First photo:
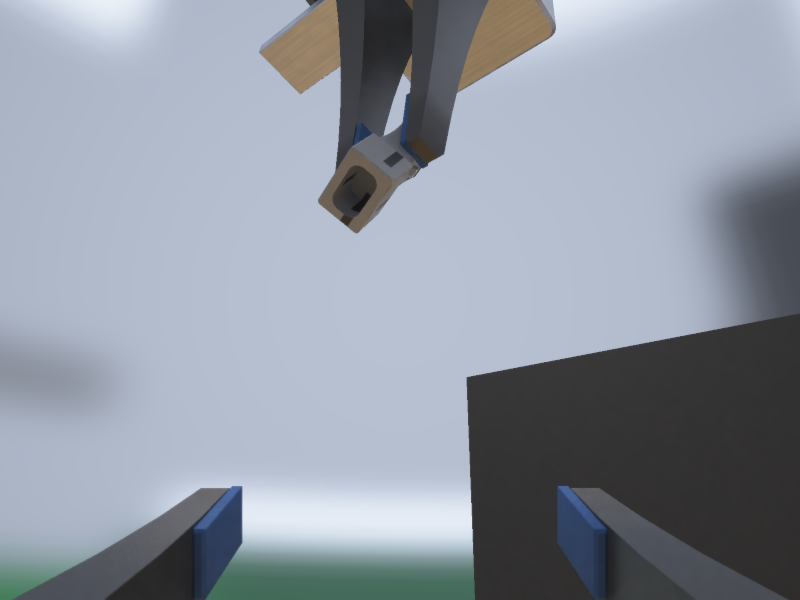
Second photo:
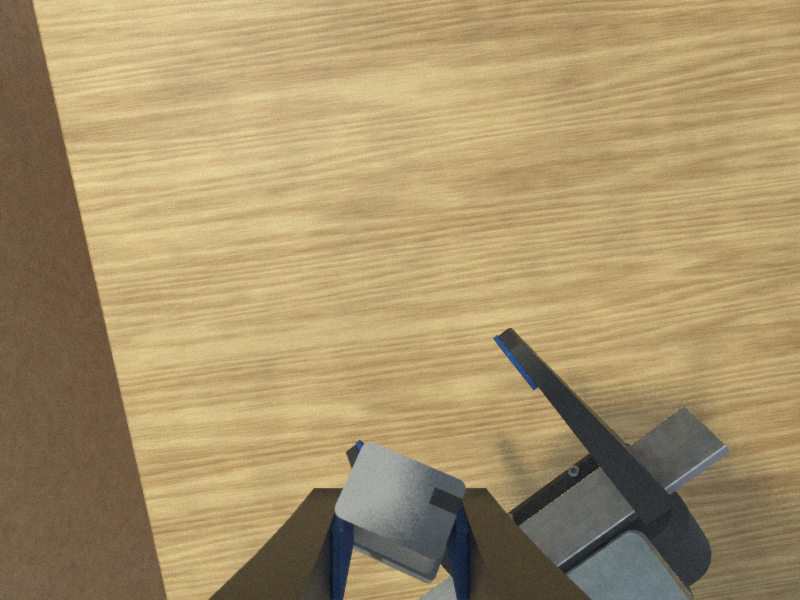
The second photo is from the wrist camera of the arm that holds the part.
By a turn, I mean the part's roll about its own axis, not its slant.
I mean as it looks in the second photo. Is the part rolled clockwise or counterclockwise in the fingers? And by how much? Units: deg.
Clockwise, 23°

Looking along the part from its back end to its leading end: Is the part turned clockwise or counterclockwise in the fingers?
Clockwise

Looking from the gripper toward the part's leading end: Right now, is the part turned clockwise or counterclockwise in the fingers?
Clockwise

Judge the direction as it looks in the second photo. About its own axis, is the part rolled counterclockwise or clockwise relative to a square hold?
Clockwise

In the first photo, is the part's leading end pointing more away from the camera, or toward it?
Toward
